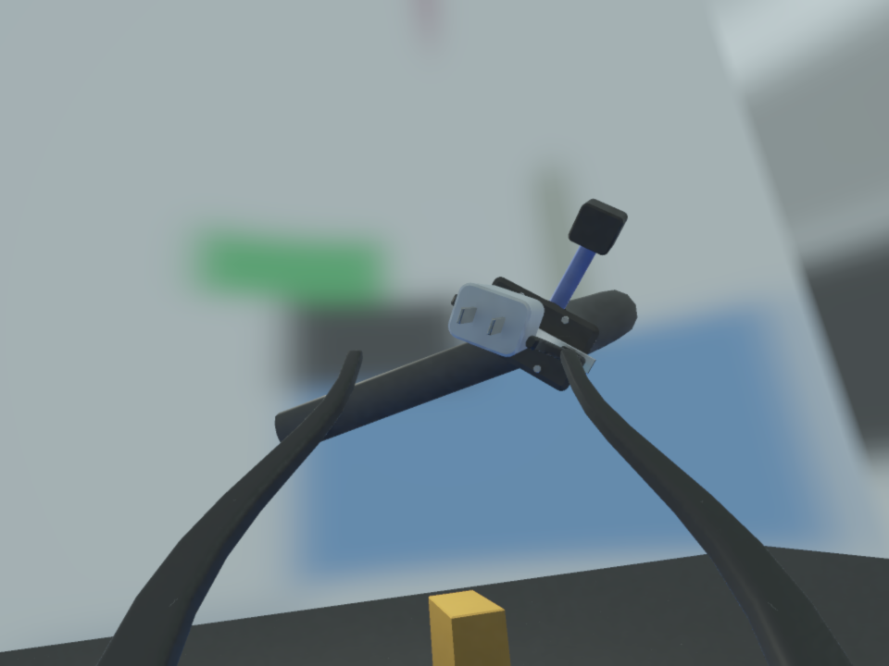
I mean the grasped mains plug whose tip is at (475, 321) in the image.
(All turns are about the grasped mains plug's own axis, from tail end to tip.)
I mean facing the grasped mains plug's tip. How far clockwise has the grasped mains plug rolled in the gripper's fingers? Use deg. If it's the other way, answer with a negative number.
-9

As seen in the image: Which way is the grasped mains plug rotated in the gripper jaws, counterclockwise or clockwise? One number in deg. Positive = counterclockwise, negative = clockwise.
9

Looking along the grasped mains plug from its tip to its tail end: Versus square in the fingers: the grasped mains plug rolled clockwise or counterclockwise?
counterclockwise

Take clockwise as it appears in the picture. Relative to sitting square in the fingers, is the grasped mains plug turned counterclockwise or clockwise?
counterclockwise
